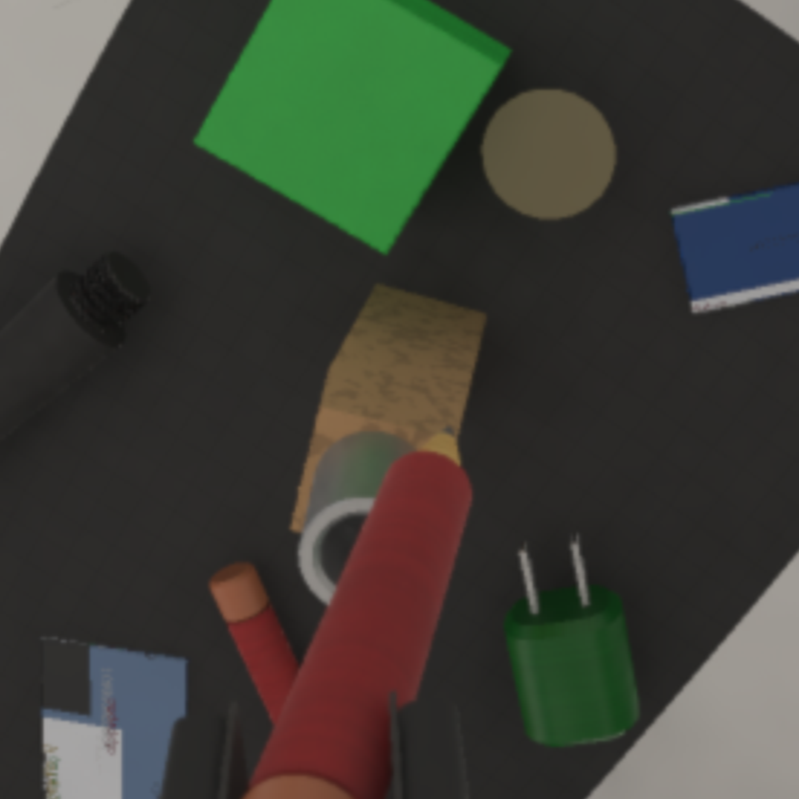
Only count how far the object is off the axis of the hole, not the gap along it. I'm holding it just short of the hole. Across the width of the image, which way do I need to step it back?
To the left.
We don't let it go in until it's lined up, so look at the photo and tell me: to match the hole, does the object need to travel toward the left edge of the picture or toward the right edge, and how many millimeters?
Toward the left edge, 12.4 mm
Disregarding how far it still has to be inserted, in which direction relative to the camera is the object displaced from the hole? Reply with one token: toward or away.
toward
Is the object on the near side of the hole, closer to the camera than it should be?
Yes
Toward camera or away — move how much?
24.4 mm away from the camera.
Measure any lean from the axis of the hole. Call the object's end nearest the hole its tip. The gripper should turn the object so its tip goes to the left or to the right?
So the tip goes to the left.
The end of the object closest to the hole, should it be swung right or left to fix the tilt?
It should be swung left.
